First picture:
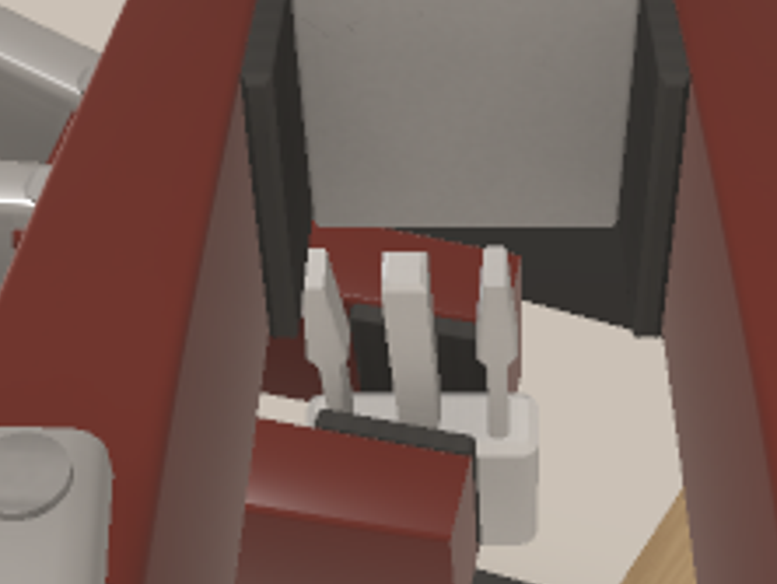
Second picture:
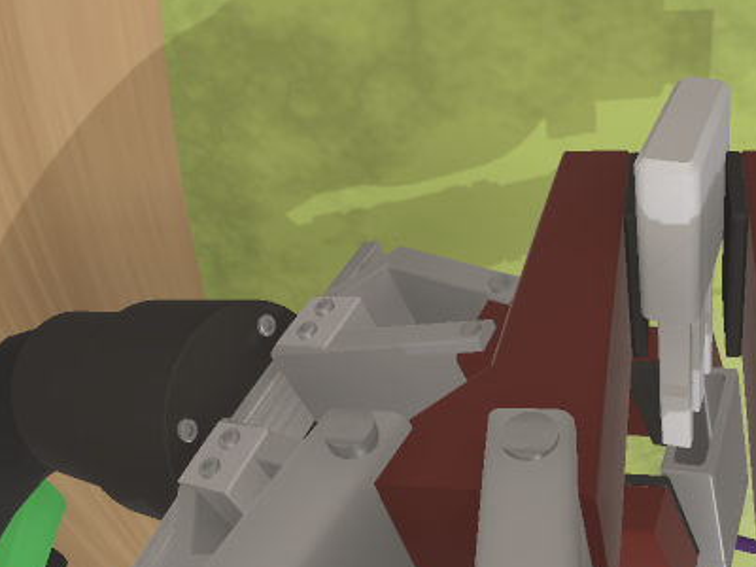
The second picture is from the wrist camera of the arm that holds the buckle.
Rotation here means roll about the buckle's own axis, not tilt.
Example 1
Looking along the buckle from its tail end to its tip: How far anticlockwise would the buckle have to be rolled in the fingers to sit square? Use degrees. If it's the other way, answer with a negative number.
12
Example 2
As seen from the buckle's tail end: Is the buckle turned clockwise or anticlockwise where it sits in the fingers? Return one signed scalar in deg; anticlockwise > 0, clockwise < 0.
-12
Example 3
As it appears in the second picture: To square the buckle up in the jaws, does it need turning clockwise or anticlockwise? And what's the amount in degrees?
anticlockwise, 12°
